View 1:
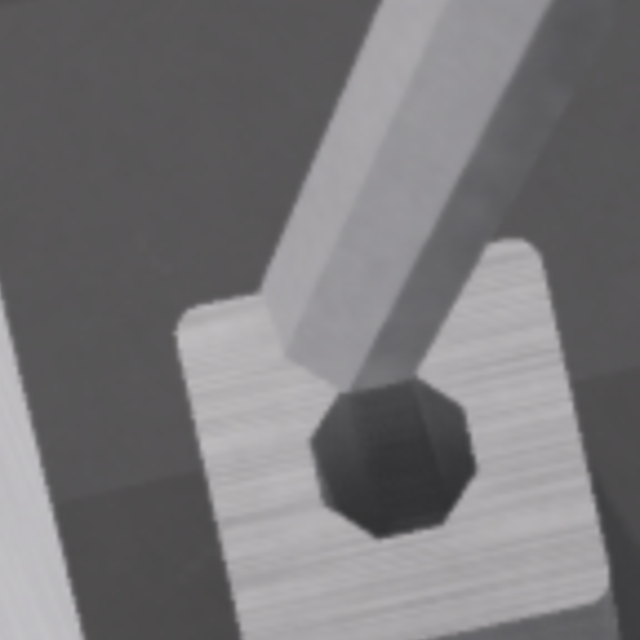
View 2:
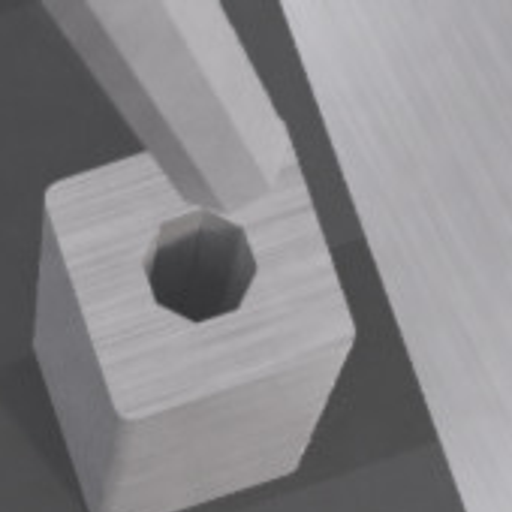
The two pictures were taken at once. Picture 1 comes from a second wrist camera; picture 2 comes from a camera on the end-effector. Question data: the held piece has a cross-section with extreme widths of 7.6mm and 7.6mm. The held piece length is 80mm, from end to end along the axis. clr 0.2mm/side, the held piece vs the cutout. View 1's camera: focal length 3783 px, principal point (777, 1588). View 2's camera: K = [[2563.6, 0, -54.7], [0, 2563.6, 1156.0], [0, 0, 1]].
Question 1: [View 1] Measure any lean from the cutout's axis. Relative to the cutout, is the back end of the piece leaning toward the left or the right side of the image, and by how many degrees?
Toward the right side, 17 degrees
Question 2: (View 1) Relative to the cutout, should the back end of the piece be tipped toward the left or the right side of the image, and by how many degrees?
Toward the left side, 17 degrees
